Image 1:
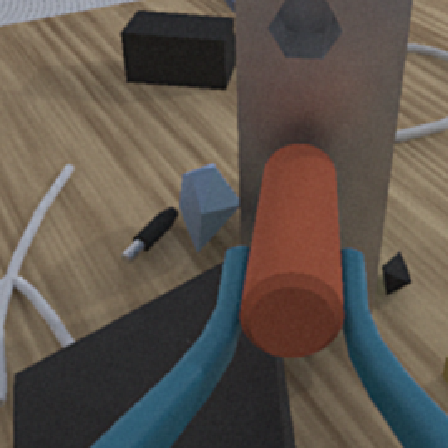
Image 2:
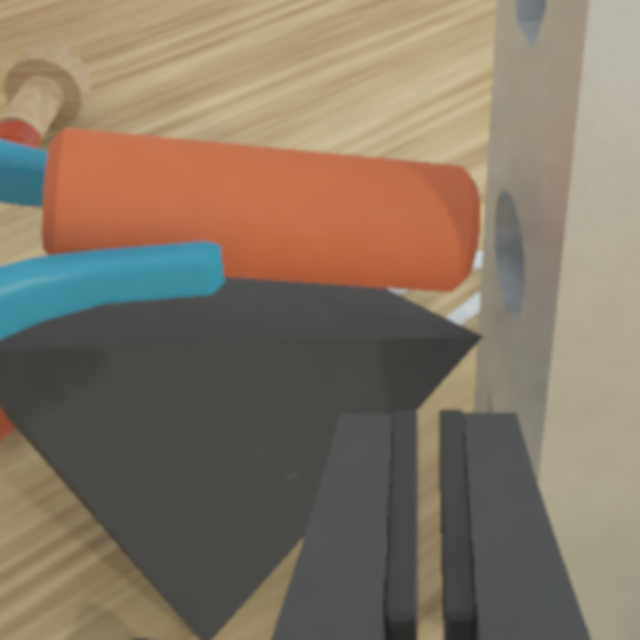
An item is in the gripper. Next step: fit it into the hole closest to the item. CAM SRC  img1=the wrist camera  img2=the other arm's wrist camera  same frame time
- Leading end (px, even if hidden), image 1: (300, 174)
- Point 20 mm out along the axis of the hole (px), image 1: (298, 216)
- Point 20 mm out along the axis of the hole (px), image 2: (391, 264)
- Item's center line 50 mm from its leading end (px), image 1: (294, 273)
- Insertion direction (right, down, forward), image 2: [0.99, -0.08, 0.11]
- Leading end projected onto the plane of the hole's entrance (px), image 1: (300, 158)
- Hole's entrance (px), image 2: (508, 254)
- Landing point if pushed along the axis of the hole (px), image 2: (510, 226)
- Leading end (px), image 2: (465, 229)
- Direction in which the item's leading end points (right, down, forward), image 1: [-0.04, -0.36, 0.93]
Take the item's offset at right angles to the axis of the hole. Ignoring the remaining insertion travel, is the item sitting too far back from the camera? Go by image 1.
No.
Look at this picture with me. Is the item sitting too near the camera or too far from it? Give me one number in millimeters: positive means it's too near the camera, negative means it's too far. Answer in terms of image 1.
+6 mm
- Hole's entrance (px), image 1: (299, 174)
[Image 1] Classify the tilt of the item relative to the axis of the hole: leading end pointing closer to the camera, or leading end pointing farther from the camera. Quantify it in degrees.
Farther, 11°
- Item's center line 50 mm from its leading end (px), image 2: (159, 204)
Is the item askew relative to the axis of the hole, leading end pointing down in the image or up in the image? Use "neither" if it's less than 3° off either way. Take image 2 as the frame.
Down
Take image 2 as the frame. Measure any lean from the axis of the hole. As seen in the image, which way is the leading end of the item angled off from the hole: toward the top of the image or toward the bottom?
bottom
